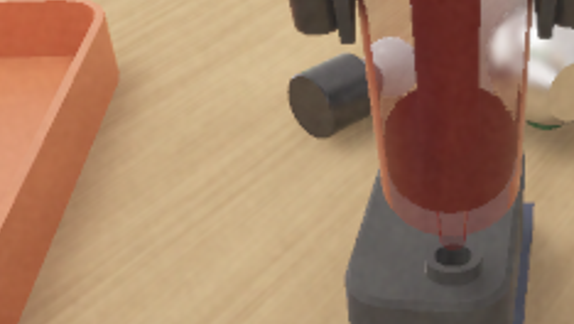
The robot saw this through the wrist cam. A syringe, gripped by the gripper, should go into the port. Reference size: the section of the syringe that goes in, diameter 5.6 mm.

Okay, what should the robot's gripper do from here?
Swing the syringe's tail end 25 degrees away from the camera, pivoting on its bottom. Shift the syringe 2.2 mm away from the camera. Then push it straight in.
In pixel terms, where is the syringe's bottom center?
(452, 239)
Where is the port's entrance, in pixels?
(453, 255)
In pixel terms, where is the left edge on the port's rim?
(433, 255)
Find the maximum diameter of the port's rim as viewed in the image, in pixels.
38 px
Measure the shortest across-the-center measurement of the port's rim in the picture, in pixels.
22 px
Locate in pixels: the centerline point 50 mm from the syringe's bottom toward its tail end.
(446, 44)
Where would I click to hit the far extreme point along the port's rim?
(452, 244)
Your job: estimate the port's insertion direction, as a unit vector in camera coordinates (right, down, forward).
[0.00, 0.75, 0.66]
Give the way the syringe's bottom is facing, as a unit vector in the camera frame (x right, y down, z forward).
[0.00, 0.41, 0.91]
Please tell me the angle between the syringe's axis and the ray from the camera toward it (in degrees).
31 degrees
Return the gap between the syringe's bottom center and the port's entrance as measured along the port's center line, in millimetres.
5.0 mm
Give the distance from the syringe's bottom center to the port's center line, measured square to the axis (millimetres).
2.2 mm
